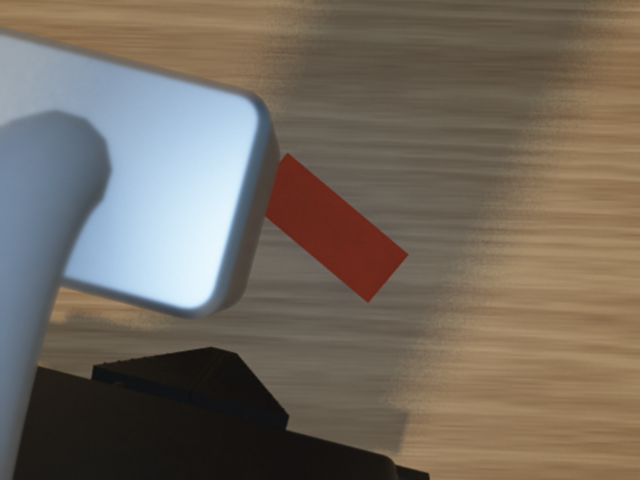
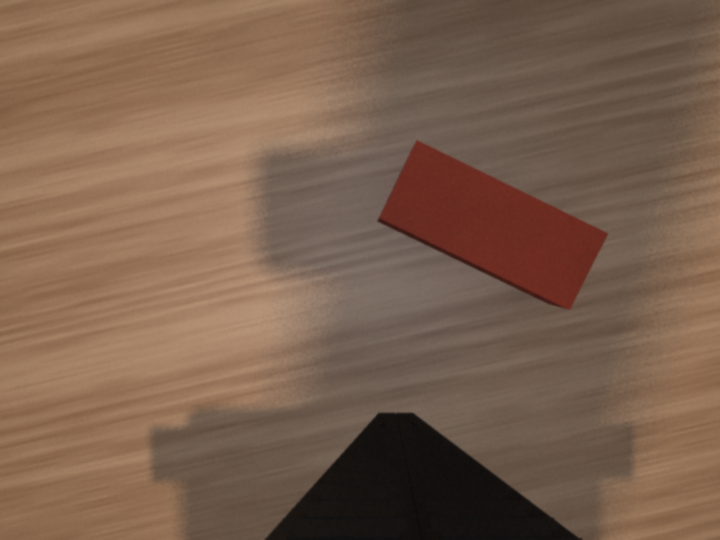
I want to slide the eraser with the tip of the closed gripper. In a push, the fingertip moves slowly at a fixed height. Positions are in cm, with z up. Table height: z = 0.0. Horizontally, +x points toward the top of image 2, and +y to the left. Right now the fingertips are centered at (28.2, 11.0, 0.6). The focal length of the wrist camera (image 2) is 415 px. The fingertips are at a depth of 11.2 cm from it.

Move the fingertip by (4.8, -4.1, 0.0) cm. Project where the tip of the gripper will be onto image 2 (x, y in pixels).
(550, 242)

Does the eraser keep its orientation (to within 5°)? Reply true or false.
false
